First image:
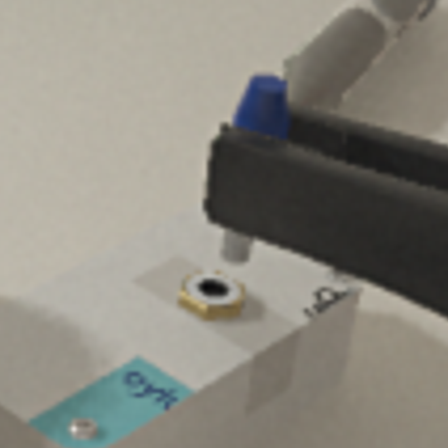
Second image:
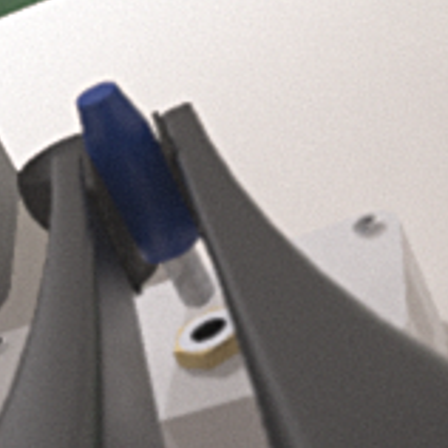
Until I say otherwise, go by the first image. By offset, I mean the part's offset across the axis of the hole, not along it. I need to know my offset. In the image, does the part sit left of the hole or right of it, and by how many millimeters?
Right of it, 3.1 mm
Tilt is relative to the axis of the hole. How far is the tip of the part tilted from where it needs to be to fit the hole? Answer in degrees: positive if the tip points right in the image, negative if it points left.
-3.3°
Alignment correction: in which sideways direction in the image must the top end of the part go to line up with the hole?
Left
